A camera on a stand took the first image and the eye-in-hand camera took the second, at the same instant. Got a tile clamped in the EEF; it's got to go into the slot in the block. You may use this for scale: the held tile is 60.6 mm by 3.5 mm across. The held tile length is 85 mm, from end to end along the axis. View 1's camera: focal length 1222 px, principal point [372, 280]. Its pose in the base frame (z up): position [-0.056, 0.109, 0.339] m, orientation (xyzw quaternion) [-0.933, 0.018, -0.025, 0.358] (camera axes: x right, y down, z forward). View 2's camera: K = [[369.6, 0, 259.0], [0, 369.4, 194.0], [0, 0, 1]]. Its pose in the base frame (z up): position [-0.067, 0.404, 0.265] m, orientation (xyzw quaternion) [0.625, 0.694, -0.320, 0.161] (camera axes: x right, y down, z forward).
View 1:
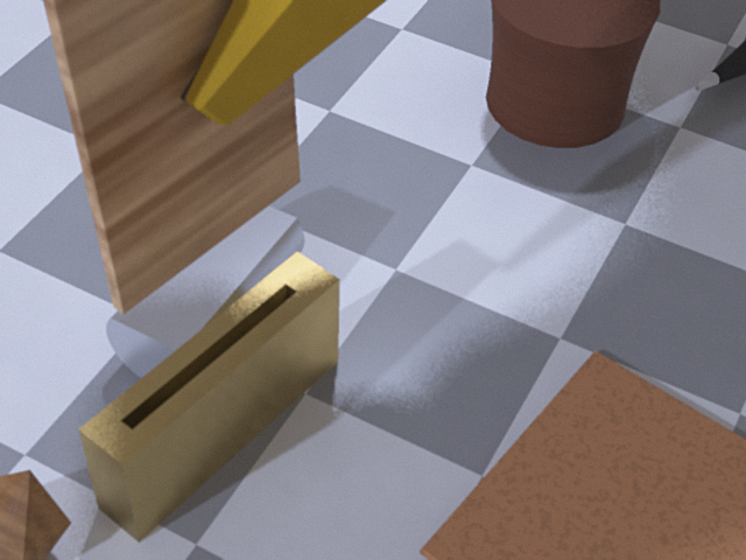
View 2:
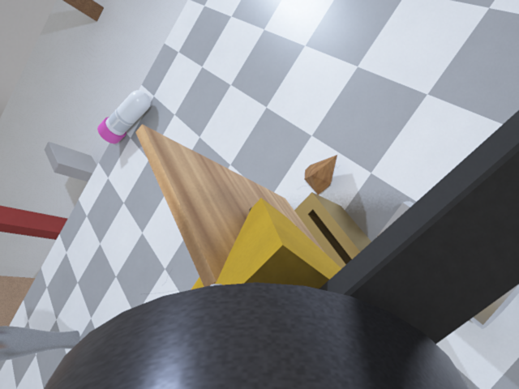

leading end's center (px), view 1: [211, 242]
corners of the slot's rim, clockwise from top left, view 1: [120, 420], [285, 283], [297, 291], [132, 429]
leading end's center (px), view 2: [316, 247]
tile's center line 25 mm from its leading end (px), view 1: [201, 163]
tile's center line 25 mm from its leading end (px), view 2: [286, 236]
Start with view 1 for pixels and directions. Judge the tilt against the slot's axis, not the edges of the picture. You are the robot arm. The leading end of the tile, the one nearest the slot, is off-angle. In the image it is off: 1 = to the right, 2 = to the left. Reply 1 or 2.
1
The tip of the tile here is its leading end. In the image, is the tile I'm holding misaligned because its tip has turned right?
Yes
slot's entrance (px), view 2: [341, 252]
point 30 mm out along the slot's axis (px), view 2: [311, 244]
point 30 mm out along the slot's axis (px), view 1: [205, 276]
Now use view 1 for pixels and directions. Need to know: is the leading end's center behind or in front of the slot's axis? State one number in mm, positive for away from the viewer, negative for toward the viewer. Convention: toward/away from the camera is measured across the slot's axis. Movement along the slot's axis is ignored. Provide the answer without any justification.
5.9
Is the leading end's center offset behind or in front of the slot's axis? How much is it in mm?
behind, 5.9 mm
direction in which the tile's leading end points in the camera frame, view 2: [0.58, 0.28, 0.77]
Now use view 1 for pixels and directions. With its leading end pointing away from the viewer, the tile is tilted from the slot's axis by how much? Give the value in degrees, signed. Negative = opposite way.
-3
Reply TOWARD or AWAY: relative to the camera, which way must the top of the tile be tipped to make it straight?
TOWARD
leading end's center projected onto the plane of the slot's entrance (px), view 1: [220, 334]
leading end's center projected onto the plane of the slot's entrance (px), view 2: [351, 256]
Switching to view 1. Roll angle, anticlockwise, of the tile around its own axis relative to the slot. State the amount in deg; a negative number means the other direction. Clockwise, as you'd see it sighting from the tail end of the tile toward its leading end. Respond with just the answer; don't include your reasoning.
0
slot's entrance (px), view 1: [213, 352]
